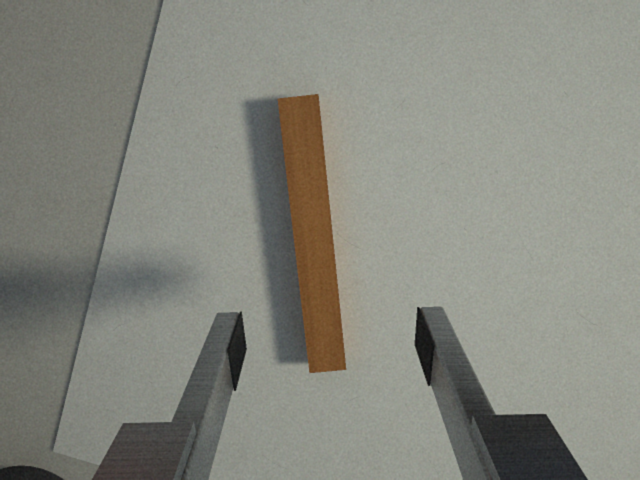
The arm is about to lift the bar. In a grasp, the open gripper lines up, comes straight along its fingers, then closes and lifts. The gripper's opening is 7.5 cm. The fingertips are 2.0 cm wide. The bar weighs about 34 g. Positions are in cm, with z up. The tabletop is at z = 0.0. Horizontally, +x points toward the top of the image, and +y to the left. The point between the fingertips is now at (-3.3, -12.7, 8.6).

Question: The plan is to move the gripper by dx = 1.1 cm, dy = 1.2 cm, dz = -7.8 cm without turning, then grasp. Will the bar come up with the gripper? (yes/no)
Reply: yes
